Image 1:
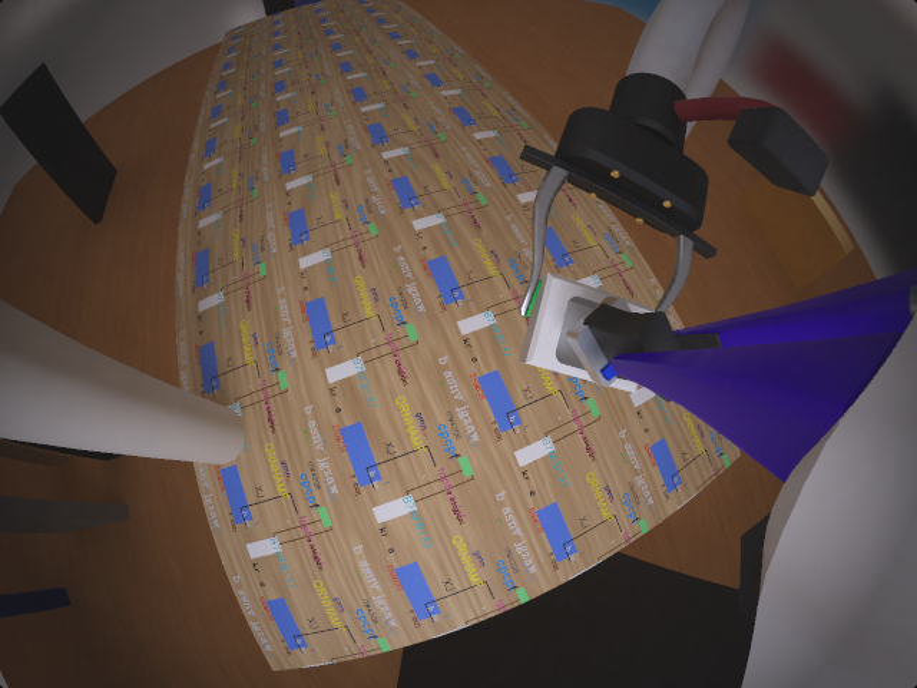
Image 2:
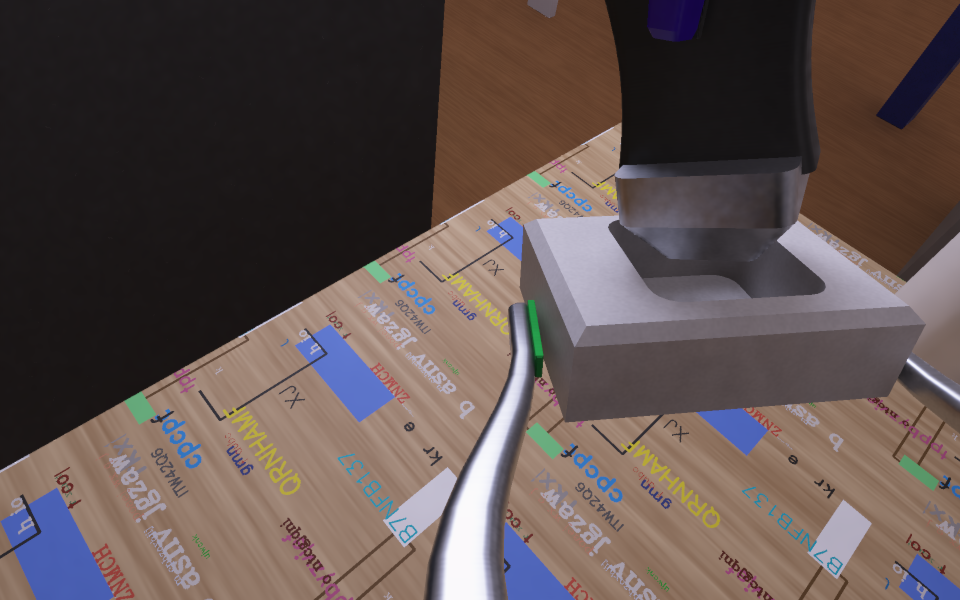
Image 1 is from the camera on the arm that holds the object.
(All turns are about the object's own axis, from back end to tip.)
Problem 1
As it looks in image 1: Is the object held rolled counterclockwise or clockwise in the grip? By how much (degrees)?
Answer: counterclockwise, 16.6°

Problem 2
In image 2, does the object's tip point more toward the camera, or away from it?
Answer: away

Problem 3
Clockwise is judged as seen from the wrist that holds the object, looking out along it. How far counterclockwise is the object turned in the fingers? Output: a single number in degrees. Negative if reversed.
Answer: 16.6

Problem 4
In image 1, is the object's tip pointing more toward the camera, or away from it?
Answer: away

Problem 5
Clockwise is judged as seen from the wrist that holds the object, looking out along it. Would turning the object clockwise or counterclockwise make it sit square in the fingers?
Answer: clockwise
